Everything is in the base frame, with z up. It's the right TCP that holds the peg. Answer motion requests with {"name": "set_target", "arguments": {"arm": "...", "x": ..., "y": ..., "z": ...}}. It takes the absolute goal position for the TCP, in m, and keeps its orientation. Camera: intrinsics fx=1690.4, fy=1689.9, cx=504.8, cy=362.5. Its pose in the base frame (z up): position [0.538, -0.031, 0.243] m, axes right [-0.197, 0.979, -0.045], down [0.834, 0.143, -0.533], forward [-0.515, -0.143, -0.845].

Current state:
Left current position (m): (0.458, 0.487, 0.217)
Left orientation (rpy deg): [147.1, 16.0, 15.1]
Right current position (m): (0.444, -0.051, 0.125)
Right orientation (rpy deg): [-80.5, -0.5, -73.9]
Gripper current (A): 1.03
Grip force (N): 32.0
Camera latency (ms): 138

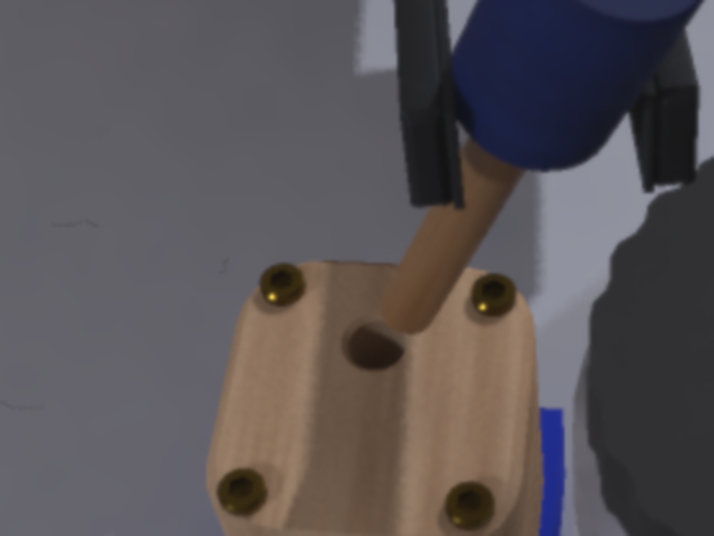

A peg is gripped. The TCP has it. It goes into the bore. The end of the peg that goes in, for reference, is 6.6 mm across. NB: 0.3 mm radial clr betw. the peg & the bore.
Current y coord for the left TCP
0.487 m

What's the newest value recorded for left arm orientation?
[147.1, 16.0, 15.1]

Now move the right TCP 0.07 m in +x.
{"name": "set_target", "arguments": {"arm": "right", "x": 0.514, "y": -0.051, "z": 0.125}}

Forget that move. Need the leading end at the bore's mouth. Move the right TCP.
{"name": "set_target", "arguments": {"arm": "right", "x": 0.443, "y": -0.056, "z": 0.116}}
